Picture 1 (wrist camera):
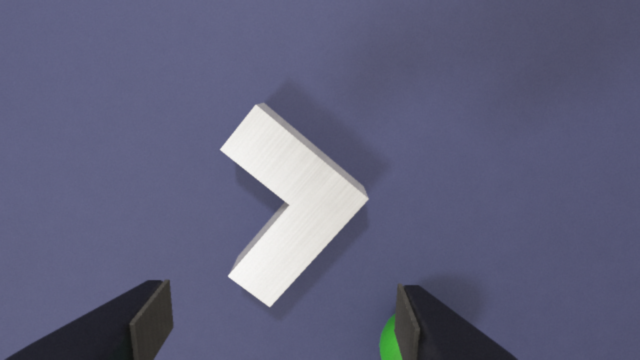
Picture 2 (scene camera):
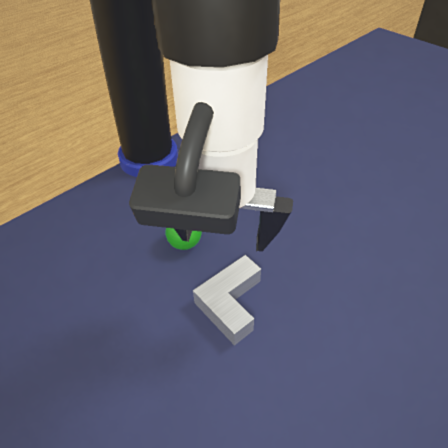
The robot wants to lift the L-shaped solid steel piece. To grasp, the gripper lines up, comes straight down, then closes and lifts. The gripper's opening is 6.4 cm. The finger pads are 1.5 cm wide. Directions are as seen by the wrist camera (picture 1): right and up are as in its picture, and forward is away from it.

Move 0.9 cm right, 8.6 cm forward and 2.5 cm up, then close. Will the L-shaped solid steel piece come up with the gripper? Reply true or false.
true

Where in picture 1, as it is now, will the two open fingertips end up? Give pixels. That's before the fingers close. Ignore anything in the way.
(255, 200) and (380, 202)

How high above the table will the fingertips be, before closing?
1.1 cm

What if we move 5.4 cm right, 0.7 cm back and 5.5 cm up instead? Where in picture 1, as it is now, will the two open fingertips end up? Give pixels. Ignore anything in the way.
(364, 105) and (602, 109)

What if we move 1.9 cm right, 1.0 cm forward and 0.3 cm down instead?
(245, 304) and (450, 307)

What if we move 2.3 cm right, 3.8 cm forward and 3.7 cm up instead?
(270, 175) and (436, 178)

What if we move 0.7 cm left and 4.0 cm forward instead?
(194, 270) and (357, 273)

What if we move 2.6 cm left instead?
(79, 303) and (303, 307)
